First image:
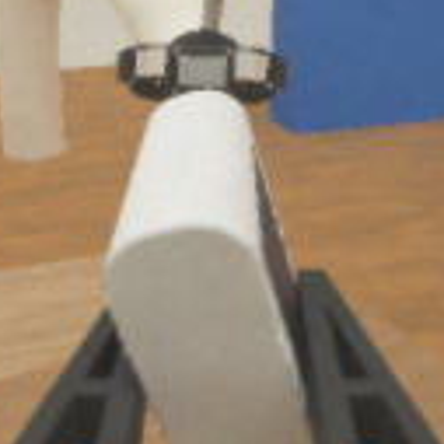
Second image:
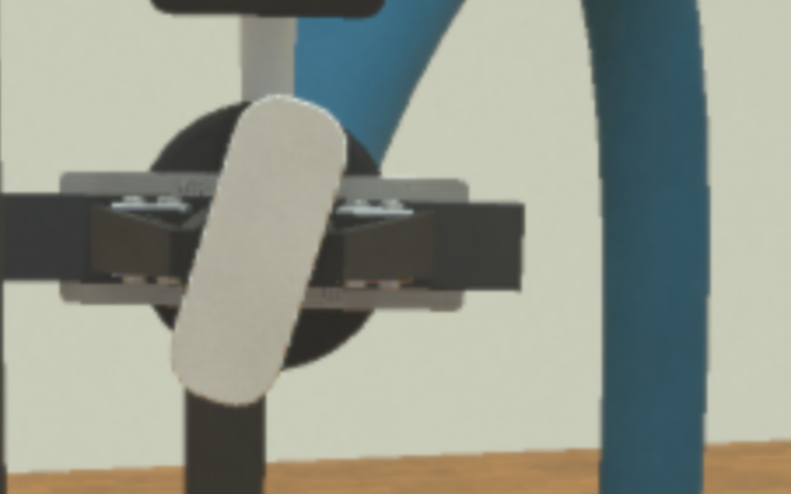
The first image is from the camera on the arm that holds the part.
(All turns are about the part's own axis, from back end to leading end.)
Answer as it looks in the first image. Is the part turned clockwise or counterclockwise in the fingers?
Counterclockwise

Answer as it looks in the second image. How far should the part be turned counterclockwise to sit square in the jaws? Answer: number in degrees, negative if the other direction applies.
17

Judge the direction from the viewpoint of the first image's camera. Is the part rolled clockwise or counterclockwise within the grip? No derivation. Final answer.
Counterclockwise
